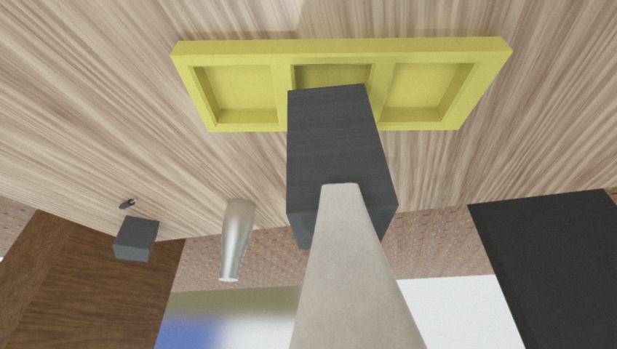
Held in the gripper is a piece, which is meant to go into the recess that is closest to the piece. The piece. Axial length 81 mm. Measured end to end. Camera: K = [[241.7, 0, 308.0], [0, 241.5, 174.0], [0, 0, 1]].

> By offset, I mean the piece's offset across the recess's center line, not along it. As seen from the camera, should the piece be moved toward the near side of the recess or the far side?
near
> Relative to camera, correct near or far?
Near
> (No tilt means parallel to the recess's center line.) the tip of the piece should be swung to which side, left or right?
right
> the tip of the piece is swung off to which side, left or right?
left
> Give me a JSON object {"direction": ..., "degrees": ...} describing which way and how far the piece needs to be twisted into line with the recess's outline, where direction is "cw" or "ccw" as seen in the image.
{"direction": "cw", "degrees": 4}
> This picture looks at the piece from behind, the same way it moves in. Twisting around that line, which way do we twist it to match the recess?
Clockwise.
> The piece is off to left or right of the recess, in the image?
Left
